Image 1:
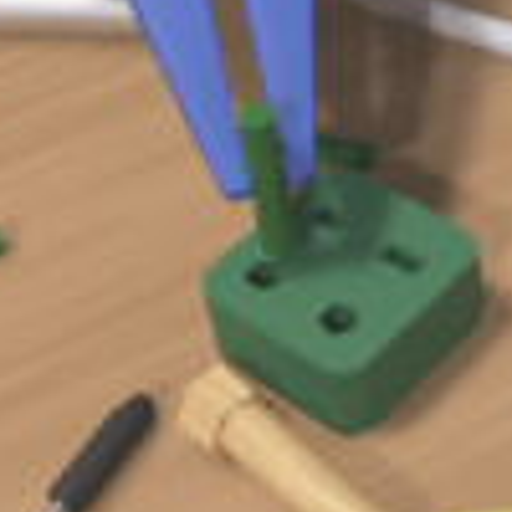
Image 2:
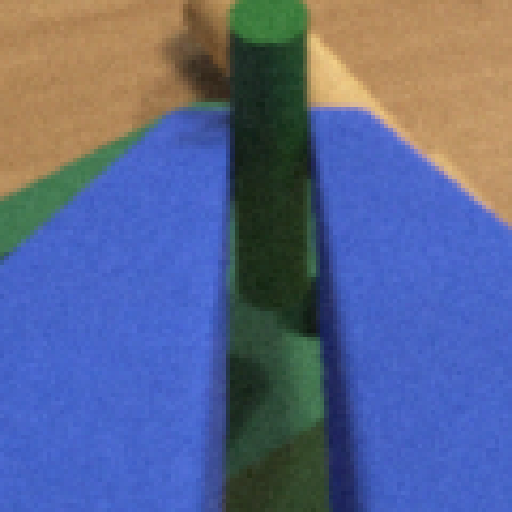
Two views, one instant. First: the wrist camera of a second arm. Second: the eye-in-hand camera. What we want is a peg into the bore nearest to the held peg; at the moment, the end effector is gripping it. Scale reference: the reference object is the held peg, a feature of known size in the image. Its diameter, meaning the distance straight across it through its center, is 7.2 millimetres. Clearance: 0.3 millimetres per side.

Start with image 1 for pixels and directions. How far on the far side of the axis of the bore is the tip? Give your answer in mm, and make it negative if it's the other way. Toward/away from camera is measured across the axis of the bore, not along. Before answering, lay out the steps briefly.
Image 1: tip at [278, 242], bore at [264, 274]
Image 2: tip at [272, 282], bore at [313, 307]
Let g be the gap along the axis, d the offset away from image 1's camera, and s the offset to the right in image 1
s ≈ 4.0 mm
In image 1 it looks 5.9 mm out along the axis: 0.69 g + 0.72 d - 0.01 s = 5.9
In image 2 it looks 2.2 mm out along the axis: 0.65 g - 0.76 d + 0.01 s = 2.2
Solving: g = 6.1 mm, d = 2.4 mm
Final answer: 2.4

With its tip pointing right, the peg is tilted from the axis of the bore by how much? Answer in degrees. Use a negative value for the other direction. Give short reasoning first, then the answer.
Tip at [278, 242]
30 mm back along its center line: [259, 130]
If it were straight, that would be at [259, 130]
The difference has a component of 0.0 px right
At about 5.42 px/mm, that's 0.0 / 5.42 = 0.0 mm
Its top leans asin(0.0 / 30) = 0° that way
Final answer: 0

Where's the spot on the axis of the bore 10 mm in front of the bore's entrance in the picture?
[258, 240]

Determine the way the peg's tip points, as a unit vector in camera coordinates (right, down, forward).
[0.00, 0.57, 0.82]

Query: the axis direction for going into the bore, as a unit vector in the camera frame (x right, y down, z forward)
[0.00, 0.57, 0.82]

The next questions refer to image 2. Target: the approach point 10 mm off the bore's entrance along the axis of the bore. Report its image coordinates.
[314, 237]

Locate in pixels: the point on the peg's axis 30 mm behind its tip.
[268, 49]

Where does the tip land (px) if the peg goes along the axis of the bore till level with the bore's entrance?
[273, 325]

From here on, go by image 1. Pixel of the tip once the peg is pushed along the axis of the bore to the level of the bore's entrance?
[282, 262]

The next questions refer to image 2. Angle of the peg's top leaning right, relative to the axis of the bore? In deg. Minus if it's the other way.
0
